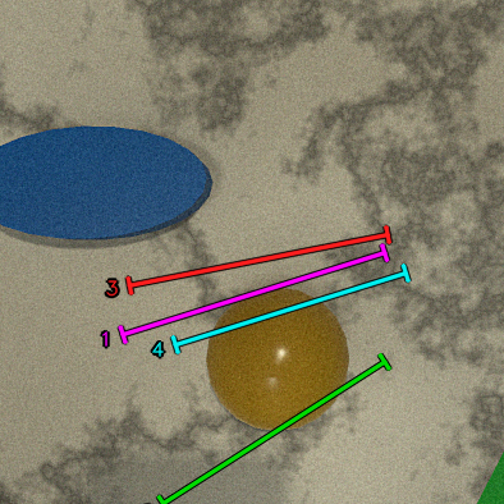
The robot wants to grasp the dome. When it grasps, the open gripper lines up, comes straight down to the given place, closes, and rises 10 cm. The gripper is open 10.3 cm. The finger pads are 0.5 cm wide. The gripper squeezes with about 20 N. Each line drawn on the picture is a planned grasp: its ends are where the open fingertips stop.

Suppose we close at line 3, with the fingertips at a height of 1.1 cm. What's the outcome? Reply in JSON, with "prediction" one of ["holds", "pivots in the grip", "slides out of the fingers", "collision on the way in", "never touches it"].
{"prediction": "never touches it"}
